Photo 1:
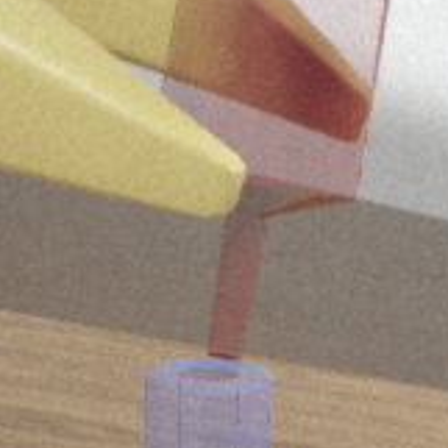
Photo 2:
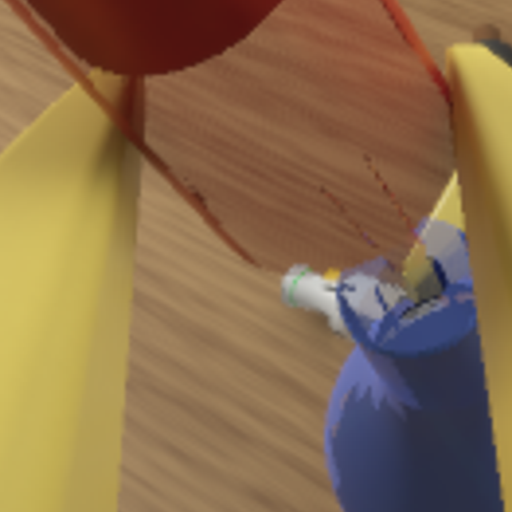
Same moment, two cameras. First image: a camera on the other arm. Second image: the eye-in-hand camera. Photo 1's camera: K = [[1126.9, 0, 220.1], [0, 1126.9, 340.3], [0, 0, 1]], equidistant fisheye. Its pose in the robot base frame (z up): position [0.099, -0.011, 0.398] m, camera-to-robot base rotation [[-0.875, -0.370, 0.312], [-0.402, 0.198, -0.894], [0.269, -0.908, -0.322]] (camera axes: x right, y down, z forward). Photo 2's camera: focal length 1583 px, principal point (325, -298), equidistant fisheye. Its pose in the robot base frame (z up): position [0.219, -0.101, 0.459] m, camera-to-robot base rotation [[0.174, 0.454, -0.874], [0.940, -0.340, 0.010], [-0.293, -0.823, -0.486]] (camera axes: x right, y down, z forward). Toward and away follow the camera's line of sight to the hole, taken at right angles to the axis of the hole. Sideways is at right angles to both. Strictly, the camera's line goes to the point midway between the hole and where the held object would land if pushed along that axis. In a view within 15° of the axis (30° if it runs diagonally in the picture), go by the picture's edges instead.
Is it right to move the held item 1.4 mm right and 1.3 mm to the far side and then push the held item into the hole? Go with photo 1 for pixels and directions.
No. That move goes the wrong way. Tilt the held item's rear end 8° left and 4° to the near side, pivoting on its tip. Shift the held item 1.4 mm left and 1.3 mm to the far side. Then slide it straight in.
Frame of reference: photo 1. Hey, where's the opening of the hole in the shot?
(208, 373)
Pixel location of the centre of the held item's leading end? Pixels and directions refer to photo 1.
(223, 356)
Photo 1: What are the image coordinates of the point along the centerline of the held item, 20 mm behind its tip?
(257, 153)
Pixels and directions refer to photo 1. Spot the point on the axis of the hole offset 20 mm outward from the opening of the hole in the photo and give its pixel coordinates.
(212, 172)
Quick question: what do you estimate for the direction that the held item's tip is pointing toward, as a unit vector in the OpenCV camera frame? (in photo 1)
[-0.17, 0.97, 0.15]
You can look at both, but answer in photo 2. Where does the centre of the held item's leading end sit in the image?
(406, 254)
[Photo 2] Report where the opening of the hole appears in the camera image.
(410, 284)
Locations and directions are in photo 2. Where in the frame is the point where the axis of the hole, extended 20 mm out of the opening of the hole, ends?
(357, 181)
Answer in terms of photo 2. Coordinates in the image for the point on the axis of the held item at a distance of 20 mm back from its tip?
(314, 133)
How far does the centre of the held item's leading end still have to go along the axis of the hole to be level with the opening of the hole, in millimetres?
2.1 mm
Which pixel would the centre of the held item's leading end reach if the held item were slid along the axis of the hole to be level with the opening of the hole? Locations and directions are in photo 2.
(411, 263)
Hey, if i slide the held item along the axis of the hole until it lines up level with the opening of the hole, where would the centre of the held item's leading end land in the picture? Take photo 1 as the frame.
(222, 377)
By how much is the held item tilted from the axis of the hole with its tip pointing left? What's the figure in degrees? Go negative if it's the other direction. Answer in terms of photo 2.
-6
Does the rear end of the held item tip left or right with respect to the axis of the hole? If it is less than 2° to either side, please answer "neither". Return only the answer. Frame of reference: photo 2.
left
